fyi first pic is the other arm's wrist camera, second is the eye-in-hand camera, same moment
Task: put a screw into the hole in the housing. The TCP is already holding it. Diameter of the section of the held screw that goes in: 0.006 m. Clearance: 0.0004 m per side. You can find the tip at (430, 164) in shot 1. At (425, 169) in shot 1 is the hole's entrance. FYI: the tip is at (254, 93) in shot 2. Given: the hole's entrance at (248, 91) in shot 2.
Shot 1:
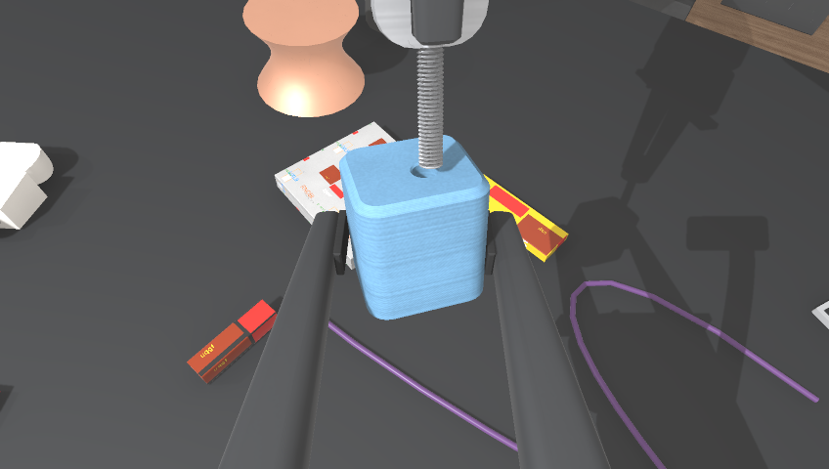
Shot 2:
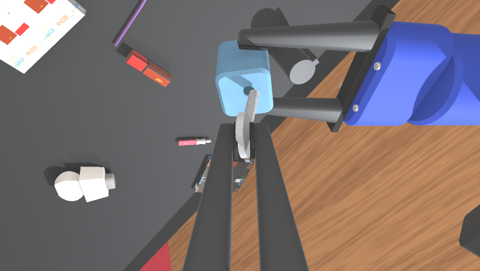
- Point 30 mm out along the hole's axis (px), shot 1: (422, 48)
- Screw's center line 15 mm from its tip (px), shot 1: (430, 102)
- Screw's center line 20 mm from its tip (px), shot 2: (249, 115)
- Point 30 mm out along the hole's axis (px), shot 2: (249, 127)
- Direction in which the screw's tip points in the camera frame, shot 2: [0.17, -0.68, 0.71]
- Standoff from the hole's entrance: 3.1 mm
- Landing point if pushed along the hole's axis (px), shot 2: (254, 90)
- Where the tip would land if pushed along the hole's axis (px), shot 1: (430, 175)
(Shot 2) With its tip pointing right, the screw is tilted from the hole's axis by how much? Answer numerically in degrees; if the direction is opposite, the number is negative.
10
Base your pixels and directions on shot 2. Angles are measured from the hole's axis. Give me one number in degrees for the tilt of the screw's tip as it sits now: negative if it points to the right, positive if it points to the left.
-10°
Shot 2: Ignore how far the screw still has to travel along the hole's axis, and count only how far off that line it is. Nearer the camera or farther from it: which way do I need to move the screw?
Farther from it.
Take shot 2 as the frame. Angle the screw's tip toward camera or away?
toward
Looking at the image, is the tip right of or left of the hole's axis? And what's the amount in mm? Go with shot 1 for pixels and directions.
1.3 mm right
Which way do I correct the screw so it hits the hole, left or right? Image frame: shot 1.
left
